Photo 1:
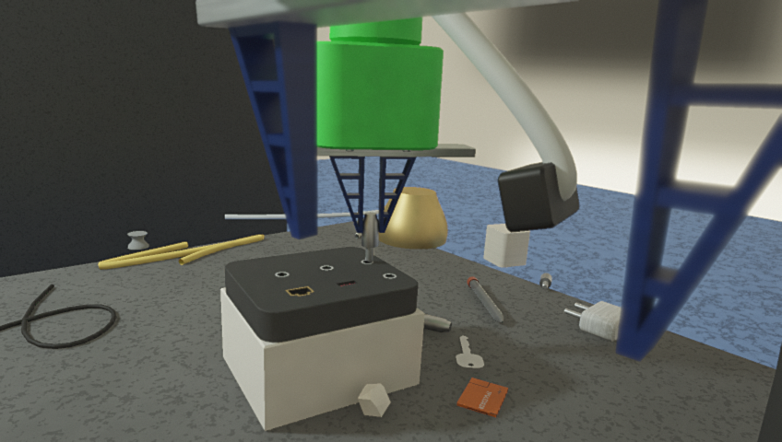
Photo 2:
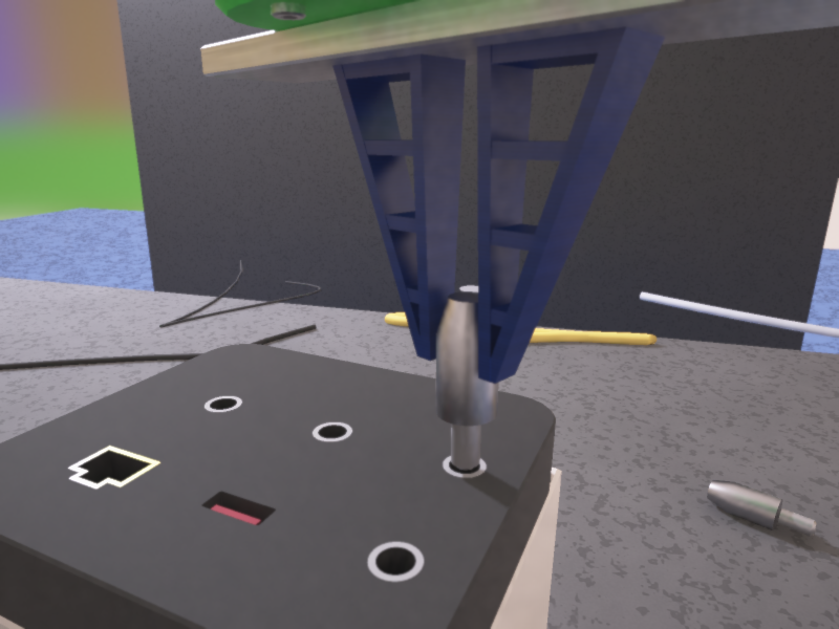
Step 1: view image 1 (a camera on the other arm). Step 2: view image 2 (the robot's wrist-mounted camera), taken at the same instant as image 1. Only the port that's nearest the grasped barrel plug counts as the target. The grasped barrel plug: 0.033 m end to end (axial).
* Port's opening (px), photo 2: [464, 465]
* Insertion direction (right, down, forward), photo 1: [-0.05, 0.96, 0.27]
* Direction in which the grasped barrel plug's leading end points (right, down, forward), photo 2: [0.00, 0.96, 0.29]
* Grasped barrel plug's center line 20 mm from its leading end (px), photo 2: [467, 365]
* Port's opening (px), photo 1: [367, 261]
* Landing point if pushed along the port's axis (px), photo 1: [369, 262]
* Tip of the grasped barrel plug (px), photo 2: [465, 464]
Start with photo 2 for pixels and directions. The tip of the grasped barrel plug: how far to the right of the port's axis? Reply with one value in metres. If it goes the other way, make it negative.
0.000
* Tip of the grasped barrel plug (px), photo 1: [369, 260]
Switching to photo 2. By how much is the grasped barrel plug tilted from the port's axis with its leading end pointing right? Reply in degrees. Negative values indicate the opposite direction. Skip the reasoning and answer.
1
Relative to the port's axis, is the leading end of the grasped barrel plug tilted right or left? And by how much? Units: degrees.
1° right
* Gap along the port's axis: 0.001 m
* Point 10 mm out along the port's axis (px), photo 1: [367, 247]
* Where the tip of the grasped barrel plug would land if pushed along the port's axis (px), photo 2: [465, 470]
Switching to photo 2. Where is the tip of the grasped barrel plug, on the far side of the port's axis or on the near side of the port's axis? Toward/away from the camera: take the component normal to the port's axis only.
Near side
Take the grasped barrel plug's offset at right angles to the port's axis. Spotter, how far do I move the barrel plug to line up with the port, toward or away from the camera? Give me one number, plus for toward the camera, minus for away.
-2 mm
